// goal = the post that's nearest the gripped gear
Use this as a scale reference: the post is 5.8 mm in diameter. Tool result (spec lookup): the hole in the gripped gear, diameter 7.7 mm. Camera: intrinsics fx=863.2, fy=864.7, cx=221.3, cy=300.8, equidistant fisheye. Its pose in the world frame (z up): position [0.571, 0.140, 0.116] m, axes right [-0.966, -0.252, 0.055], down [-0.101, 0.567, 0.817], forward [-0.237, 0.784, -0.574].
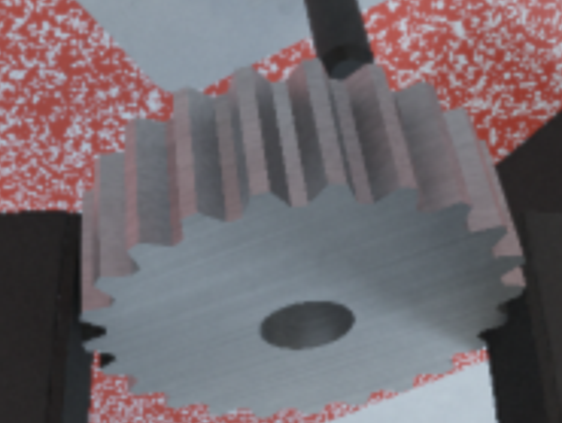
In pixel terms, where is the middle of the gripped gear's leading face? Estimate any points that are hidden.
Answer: (289, 211)
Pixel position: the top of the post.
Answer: (349, 73)
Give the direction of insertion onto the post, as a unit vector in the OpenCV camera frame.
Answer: [-0.06, -0.82, 0.57]
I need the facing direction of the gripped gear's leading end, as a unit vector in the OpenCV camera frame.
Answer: [-0.08, -0.85, 0.52]
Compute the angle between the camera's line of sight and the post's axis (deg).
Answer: 41.3
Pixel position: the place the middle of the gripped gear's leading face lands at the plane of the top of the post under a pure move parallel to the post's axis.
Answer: (271, 86)
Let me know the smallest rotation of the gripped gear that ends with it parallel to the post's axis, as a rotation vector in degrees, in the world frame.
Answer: [3, 2, 0]
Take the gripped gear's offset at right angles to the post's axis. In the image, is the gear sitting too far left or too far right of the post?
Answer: Left
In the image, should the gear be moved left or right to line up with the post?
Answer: Right
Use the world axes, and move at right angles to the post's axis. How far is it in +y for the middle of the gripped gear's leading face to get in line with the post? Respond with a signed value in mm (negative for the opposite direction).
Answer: -3
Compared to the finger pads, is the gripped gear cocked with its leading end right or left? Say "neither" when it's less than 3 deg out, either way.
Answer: Left
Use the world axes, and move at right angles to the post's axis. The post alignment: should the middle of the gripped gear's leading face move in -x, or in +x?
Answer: -x
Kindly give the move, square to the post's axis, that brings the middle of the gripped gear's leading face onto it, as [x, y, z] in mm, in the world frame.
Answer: [-7.0, -3.3, 0.0]
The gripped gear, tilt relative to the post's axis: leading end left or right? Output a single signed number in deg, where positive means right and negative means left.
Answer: -0.6
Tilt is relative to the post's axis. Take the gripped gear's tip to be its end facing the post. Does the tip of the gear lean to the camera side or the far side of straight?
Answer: It leans to the camera side, by 4.1°.
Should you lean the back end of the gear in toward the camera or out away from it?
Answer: toward
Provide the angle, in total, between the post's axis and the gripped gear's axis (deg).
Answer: 4.1
